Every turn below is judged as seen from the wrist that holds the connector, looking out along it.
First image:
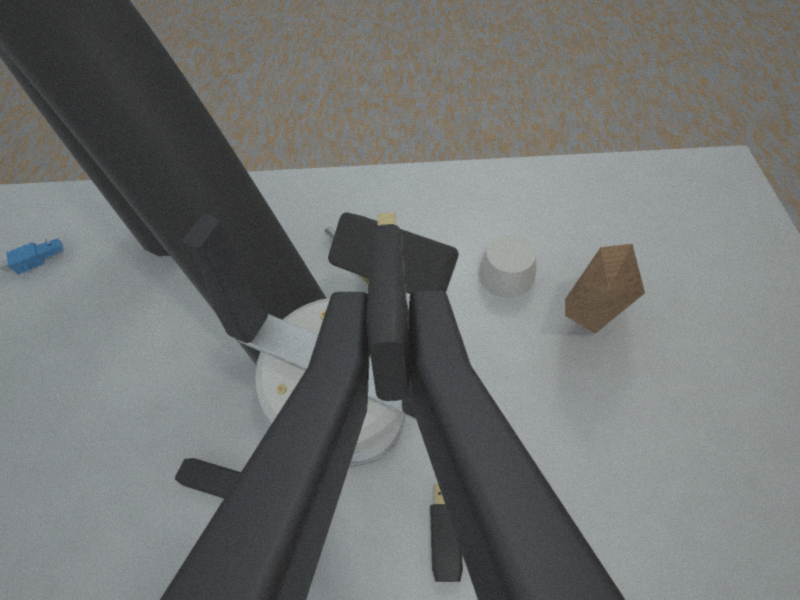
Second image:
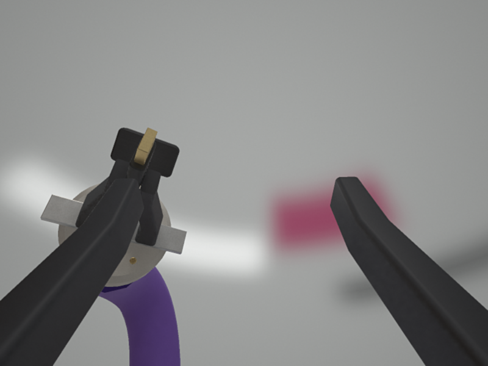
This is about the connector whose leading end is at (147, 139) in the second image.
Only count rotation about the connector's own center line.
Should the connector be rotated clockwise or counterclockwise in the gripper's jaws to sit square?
clockwise
